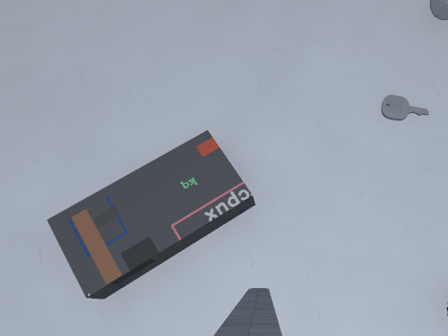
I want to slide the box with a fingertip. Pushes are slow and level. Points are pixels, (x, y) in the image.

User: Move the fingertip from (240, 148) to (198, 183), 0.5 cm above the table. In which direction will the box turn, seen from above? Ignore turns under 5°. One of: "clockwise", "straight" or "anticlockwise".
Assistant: straight
